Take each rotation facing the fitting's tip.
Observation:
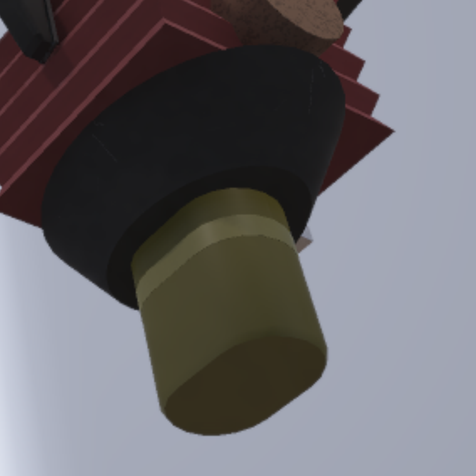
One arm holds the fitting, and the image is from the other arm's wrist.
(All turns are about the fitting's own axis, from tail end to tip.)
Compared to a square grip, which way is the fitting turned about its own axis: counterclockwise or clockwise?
clockwise
